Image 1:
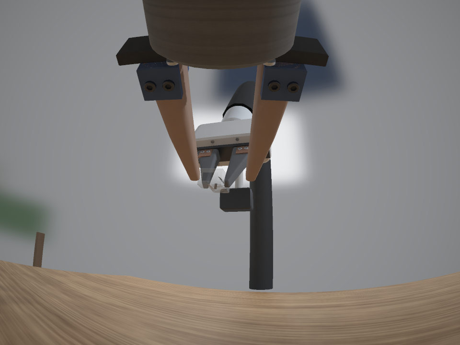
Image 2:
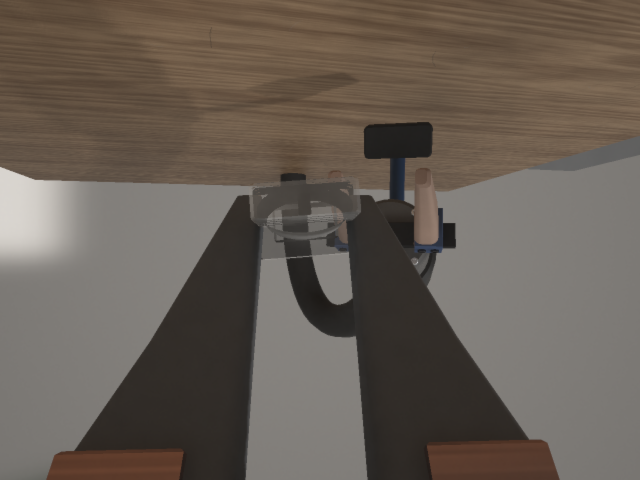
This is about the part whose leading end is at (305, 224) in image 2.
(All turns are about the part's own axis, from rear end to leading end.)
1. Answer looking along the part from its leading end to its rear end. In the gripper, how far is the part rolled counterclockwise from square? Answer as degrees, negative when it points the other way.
-4
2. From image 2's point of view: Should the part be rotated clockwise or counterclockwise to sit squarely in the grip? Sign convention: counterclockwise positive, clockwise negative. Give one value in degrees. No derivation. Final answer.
-4
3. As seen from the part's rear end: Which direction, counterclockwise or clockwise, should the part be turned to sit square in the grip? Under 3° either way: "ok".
Clockwise
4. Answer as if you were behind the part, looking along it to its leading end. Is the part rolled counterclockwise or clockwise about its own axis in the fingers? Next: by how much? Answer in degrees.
Counterclockwise, 4°
